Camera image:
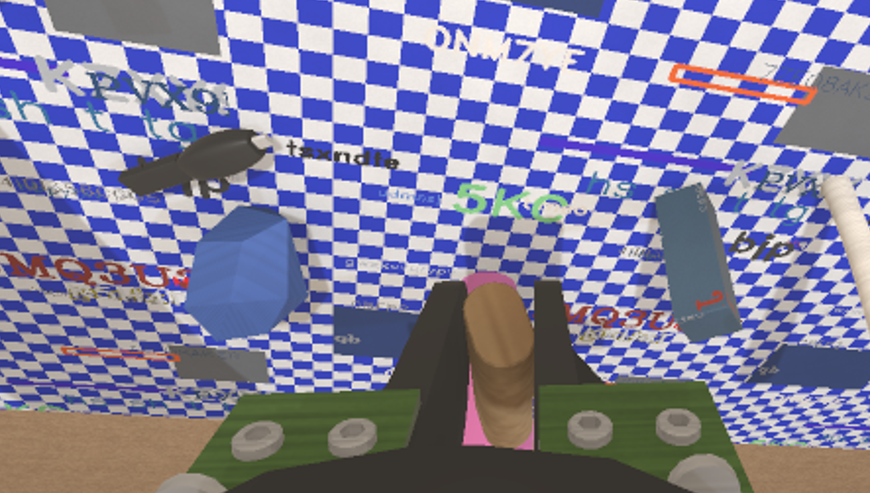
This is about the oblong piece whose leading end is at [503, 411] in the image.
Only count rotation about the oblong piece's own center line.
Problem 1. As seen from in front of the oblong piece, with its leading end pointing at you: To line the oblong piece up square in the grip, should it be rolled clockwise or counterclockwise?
Counterclockwise
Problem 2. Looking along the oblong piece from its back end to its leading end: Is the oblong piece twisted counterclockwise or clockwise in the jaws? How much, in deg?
Counterclockwise, 20°
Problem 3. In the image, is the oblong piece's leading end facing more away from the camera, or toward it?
Away
